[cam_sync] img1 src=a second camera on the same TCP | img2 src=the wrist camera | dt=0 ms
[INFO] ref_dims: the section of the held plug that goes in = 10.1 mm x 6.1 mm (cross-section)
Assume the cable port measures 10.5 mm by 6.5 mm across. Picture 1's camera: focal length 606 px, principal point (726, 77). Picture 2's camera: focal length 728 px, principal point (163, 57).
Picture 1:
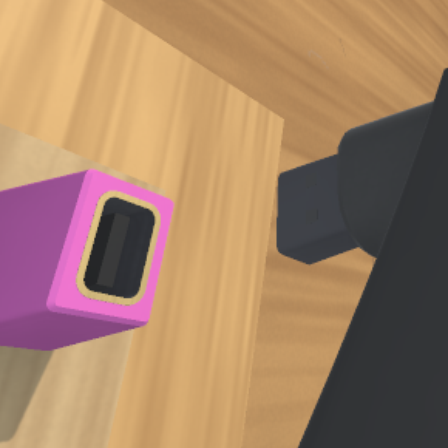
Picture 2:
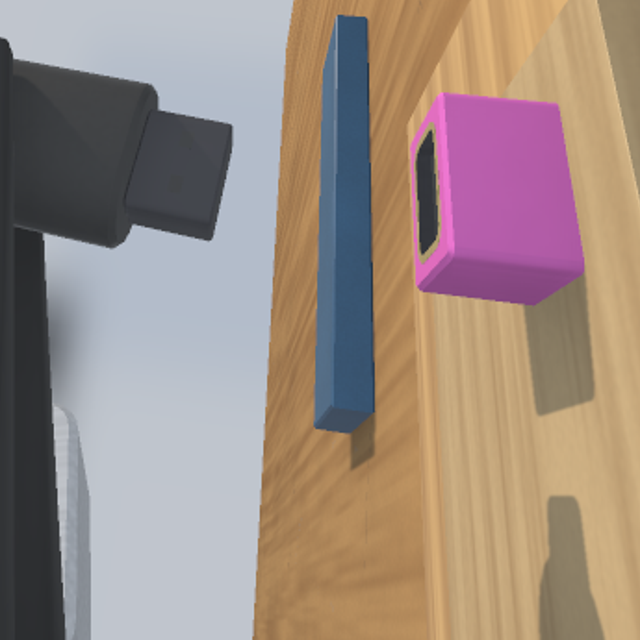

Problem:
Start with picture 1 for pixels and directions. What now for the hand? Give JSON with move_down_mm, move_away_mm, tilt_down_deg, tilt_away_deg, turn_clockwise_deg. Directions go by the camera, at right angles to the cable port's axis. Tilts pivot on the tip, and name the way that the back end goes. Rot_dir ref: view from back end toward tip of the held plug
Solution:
{"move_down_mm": -1.6, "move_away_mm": 0.2, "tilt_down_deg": 5, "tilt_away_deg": -2, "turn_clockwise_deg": -1}
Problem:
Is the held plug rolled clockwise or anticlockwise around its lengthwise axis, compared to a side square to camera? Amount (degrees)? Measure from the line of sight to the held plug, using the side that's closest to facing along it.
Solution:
Clockwise, 31 degrees
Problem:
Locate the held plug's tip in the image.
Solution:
(294, 219)
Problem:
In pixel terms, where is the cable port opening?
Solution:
(121, 247)
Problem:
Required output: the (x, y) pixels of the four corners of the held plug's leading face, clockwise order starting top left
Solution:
(276, 170), (311, 189), (312, 267), (274, 253)
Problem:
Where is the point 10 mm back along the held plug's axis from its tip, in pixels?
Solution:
(383, 187)
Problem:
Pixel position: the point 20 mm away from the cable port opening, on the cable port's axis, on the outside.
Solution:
(306, 201)
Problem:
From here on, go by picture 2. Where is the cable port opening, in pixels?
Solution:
(426, 191)
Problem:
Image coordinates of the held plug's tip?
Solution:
(222, 182)
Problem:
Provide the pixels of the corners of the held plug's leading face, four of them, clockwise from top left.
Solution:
(234, 120), (232, 147), (211, 245), (211, 223)
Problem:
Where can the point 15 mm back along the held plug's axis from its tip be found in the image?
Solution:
(69, 150)
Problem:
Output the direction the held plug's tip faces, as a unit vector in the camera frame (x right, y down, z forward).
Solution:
[0.97, 0.17, -0.18]
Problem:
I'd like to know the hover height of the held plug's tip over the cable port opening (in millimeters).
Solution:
18 mm
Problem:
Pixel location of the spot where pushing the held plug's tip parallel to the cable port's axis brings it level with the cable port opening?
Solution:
(429, 206)
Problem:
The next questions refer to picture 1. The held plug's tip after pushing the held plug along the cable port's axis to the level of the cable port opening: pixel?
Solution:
(122, 262)
